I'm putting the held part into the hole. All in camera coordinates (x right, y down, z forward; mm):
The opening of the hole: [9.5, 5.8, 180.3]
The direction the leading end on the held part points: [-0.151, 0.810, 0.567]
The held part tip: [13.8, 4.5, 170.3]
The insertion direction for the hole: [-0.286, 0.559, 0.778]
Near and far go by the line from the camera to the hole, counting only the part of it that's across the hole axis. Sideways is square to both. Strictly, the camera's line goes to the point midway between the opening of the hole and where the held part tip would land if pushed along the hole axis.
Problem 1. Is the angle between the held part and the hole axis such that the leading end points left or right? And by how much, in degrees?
right, 15.2 degrees
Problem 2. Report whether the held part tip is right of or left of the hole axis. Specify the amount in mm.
right, 4 mm
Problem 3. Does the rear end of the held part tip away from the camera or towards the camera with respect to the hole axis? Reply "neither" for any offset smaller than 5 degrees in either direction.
away
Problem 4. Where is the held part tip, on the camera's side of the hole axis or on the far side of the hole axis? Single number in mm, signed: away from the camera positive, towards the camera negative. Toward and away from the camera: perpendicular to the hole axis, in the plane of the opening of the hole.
-3
